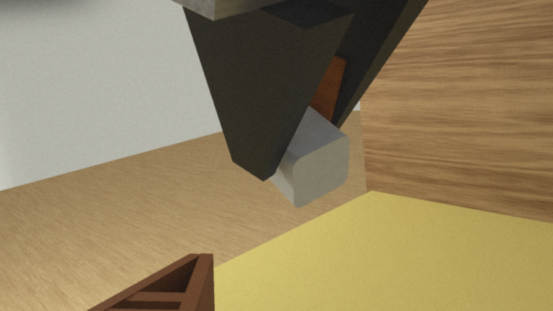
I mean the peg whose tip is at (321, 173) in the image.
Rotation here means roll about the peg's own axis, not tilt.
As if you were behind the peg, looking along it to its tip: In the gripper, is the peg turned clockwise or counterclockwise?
Clockwise

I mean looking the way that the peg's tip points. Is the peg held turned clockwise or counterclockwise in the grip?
Clockwise

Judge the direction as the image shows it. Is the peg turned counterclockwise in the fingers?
Yes

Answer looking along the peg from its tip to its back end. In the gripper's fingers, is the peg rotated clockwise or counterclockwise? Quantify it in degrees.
Counterclockwise, 13 deg

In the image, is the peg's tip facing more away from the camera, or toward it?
Toward
